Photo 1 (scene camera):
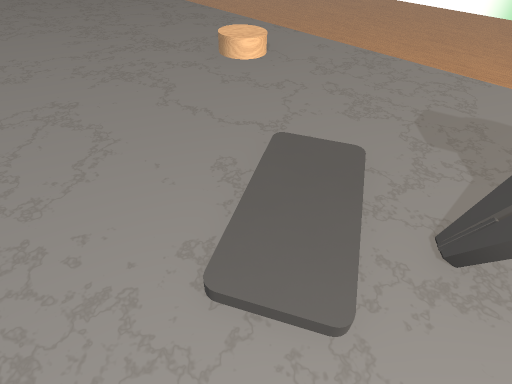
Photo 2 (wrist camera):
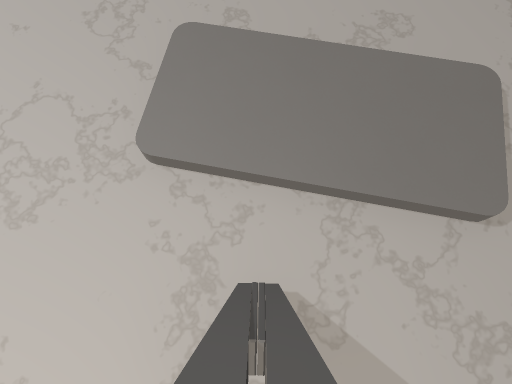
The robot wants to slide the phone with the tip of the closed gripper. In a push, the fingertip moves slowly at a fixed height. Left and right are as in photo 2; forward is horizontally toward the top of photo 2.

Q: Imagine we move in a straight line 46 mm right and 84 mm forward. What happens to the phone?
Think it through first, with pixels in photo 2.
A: The push goes from [258, 296] to [364, 92].
In photo 2, it goes mostly up.
The center of mass is at [321, 113].
The push's line passes right of the center of mass.
Pushing up, right of the center of mass, turns it counterclockwise.
Answer: It slides, and turns counterclockwise by about 30° (seen from above).

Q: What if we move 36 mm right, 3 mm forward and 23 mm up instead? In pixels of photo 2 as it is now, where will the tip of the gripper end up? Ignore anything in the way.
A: [385, 281]

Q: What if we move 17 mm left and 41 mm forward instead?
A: [212, 184]
